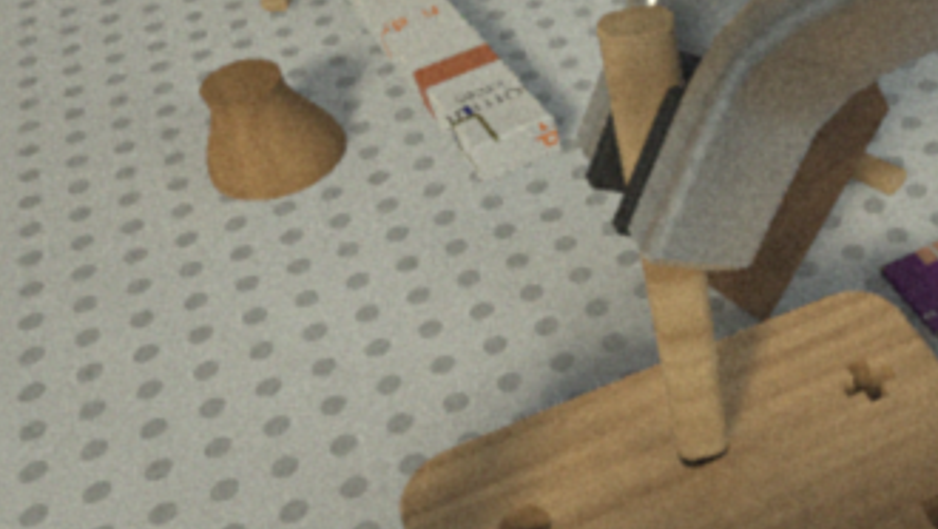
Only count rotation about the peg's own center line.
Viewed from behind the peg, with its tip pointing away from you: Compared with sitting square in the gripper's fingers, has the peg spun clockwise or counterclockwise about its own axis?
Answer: clockwise
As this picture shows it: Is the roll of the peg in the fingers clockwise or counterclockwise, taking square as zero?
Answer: clockwise
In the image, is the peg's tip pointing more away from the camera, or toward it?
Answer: away
